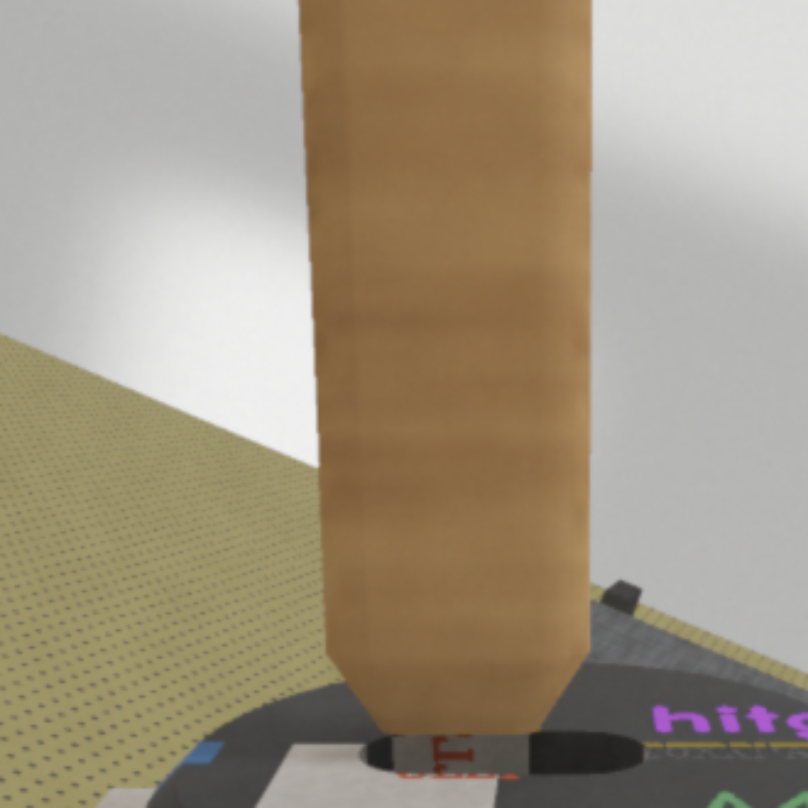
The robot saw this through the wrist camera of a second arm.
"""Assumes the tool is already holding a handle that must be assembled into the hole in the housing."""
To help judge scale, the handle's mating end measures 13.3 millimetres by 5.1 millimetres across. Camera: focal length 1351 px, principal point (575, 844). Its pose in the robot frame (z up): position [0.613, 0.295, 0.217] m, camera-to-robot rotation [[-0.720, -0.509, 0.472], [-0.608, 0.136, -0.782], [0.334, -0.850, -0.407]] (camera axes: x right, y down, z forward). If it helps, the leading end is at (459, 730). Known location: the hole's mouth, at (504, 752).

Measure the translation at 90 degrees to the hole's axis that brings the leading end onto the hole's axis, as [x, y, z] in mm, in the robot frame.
[-1.6, -1.4, 0.7]
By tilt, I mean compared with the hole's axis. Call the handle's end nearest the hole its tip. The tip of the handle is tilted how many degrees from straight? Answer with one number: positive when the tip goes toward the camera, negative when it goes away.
+9°
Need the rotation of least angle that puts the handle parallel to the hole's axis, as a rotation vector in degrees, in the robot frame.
[-6, -5, 3]
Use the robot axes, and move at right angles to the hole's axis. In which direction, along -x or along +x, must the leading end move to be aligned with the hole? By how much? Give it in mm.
-x, 1.6 mm
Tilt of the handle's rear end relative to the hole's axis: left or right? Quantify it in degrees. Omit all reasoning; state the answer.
right, 1°
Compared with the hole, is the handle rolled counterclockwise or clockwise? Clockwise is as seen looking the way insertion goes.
counterclockwise
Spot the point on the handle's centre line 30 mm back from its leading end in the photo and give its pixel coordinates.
(447, 80)
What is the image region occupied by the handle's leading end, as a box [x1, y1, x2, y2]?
[381, 725, 536, 735]
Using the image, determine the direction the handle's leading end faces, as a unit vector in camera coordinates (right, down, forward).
[0.00, 0.97, 0.24]
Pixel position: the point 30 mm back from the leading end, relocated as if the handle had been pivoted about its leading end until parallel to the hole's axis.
(436, 56)
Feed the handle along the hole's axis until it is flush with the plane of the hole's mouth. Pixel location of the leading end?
(460, 752)
